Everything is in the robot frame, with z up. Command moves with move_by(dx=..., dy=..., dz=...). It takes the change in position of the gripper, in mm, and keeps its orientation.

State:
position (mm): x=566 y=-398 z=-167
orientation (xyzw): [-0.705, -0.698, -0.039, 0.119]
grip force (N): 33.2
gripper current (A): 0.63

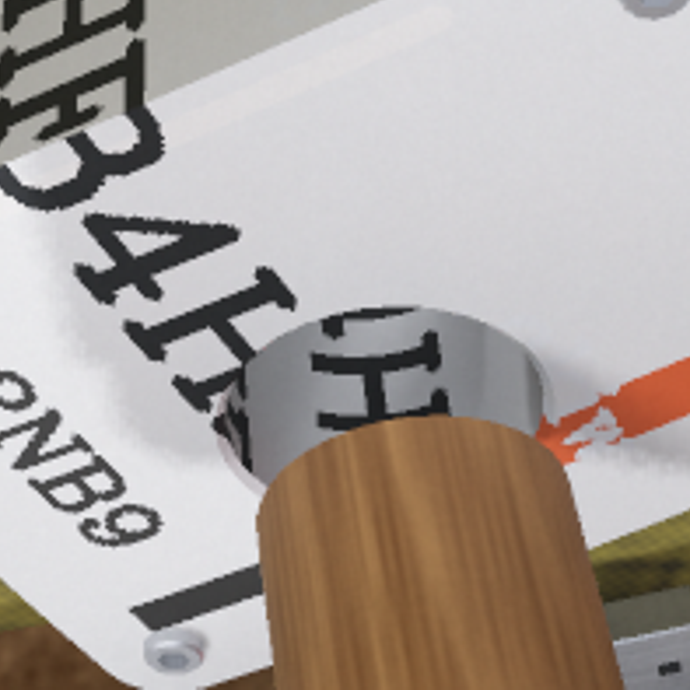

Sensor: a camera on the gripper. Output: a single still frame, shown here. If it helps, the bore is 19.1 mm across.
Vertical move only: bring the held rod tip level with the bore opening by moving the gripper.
move_by(dx=0, dy=0, dz=-9)

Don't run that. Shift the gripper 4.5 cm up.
move_by(dx=0, dy=0, dz=45)
